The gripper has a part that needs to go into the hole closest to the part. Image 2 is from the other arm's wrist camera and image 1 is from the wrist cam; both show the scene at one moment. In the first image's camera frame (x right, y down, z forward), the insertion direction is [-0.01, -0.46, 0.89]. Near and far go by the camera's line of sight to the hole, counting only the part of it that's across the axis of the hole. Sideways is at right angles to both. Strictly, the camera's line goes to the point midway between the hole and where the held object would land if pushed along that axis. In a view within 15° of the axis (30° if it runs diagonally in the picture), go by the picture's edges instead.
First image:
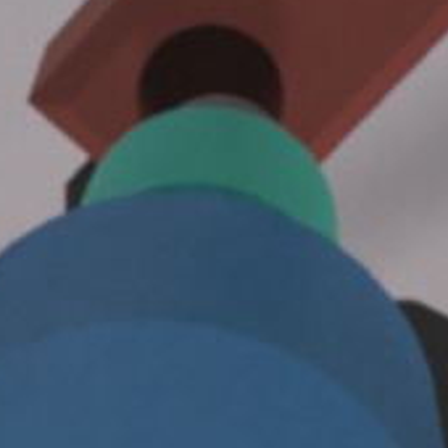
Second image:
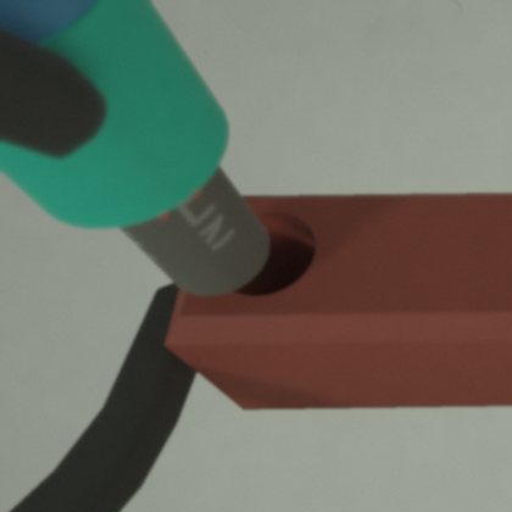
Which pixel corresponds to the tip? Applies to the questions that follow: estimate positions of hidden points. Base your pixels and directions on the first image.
(219, 164)
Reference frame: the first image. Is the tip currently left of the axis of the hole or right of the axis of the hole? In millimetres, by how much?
0.4 mm right
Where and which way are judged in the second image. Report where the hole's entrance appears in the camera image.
(265, 253)
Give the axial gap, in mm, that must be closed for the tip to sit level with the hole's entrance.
4.0 mm
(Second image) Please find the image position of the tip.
(221, 255)
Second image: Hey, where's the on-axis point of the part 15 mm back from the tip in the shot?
(132, 152)
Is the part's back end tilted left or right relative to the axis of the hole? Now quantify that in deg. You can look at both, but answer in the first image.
3° left
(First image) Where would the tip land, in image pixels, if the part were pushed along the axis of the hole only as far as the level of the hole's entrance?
(218, 148)
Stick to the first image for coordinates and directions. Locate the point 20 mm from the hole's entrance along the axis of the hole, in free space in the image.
(213, 181)
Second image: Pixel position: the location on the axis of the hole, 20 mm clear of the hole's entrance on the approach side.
(166, 122)
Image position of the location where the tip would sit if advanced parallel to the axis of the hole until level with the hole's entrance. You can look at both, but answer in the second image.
(239, 276)
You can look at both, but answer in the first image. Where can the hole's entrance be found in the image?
(210, 99)
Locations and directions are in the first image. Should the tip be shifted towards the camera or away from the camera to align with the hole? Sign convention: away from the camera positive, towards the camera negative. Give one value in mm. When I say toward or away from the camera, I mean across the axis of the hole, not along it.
-3.6
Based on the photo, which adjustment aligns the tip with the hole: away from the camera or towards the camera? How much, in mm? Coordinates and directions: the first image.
3.6 mm towards
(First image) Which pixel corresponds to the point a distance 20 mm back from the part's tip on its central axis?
(205, 260)
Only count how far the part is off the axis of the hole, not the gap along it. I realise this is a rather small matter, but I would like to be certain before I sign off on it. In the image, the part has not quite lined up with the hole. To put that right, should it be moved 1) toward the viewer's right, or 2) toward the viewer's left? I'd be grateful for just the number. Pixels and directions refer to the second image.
1
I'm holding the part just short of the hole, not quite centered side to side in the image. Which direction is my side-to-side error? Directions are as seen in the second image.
Leftward.
